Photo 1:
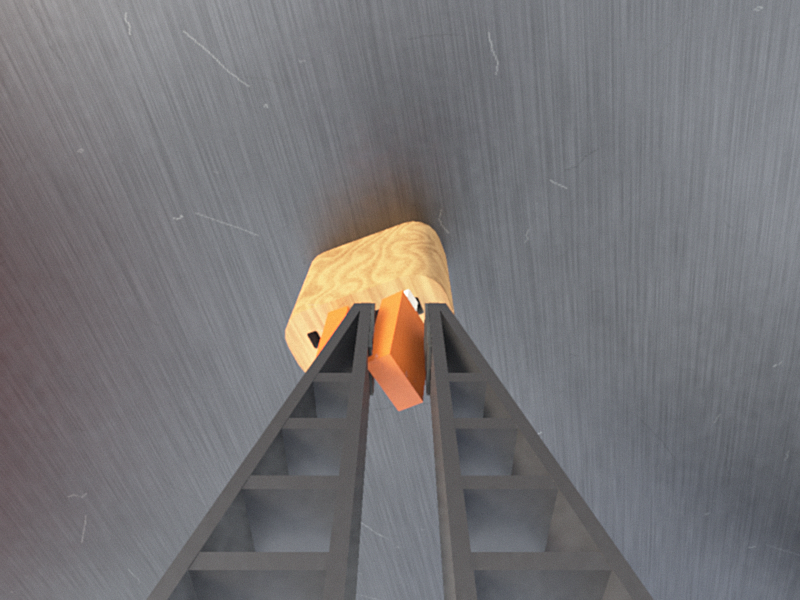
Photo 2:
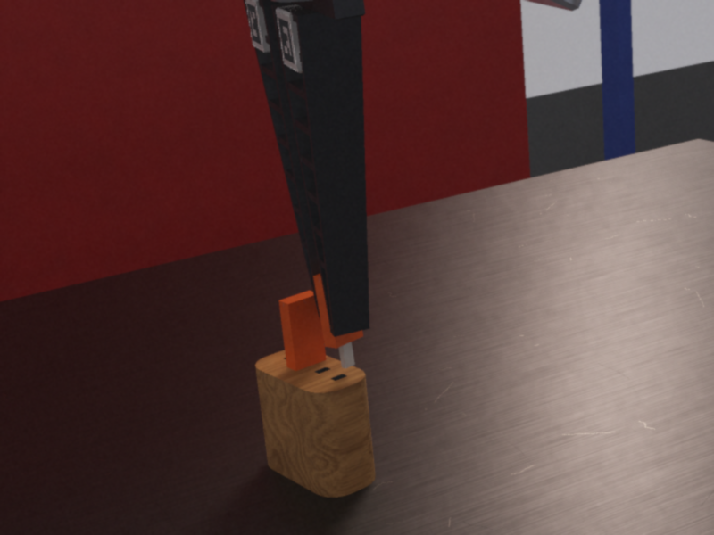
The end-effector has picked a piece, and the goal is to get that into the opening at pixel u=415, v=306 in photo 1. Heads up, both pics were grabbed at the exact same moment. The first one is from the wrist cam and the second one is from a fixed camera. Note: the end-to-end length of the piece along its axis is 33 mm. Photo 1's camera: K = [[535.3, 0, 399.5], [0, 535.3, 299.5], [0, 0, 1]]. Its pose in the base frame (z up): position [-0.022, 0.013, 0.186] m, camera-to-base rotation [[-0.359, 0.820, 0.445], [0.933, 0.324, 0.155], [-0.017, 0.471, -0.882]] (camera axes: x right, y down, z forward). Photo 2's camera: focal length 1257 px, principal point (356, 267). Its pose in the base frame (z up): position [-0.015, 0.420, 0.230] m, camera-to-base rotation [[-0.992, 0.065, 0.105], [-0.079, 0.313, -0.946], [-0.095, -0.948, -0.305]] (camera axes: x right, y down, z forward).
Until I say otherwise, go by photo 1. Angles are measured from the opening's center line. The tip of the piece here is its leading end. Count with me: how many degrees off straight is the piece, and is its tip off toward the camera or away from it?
2 degrees, toward the camera.
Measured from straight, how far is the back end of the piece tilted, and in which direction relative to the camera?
2°, away from the camera
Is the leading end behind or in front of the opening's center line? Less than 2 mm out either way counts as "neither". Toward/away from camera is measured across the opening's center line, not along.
in front
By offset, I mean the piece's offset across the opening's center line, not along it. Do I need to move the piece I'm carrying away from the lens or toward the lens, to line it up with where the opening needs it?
I need to move it away from the lens.
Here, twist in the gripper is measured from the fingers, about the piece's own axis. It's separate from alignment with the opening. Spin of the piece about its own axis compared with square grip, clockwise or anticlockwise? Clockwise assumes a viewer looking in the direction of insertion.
anticlockwise
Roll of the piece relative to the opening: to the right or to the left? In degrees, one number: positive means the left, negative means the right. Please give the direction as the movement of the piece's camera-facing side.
9
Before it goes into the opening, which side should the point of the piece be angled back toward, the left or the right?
It should be angled back toward the left.
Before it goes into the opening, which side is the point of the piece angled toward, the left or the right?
It's angled toward the right.
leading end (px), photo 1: (409, 297)
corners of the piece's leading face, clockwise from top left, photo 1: (401, 292), (409, 288), (417, 302), (410, 306)
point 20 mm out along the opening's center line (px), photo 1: (416, 351)
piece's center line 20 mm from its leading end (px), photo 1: (401, 344)
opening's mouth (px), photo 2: (338, 377)
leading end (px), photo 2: (348, 366)
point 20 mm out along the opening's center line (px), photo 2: (332, 320)
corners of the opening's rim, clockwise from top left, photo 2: (330, 378), (342, 373), (347, 376), (335, 380)
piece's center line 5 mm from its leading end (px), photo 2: (346, 351)
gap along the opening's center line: 3 mm
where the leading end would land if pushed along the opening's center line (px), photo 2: (349, 373)
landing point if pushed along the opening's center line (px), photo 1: (409, 292)
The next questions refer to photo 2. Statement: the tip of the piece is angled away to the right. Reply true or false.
true
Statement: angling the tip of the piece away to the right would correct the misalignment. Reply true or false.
false
